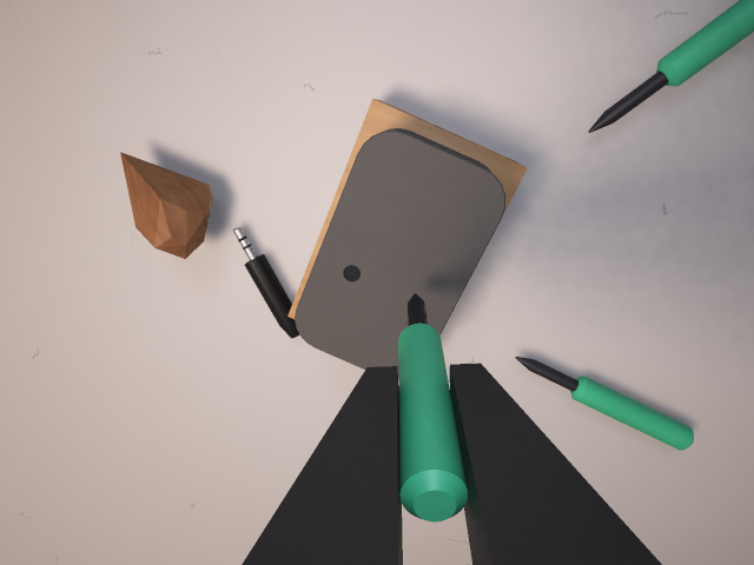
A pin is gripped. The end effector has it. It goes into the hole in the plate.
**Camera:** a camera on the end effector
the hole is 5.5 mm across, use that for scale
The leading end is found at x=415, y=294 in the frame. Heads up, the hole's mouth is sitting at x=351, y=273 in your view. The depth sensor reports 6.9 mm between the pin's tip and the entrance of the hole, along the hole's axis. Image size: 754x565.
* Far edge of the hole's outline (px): x=349, y=281
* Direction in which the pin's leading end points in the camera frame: [0.04, -0.38, 0.92]
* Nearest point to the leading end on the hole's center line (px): x=348, y=280
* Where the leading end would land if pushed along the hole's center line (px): x=416, y=286

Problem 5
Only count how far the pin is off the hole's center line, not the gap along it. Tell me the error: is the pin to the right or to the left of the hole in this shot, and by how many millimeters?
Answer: To the right, 20 millimeters

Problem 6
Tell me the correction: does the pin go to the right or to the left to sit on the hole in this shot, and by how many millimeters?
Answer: To the left, 20 millimeters

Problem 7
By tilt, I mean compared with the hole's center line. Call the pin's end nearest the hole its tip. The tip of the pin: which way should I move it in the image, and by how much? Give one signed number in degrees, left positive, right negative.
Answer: -5°

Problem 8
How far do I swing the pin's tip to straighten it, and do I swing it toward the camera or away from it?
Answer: 2°, away from the camera

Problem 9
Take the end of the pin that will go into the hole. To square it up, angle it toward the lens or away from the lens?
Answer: Away from the lens

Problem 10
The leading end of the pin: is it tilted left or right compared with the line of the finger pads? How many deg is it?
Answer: 0°
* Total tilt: 6°
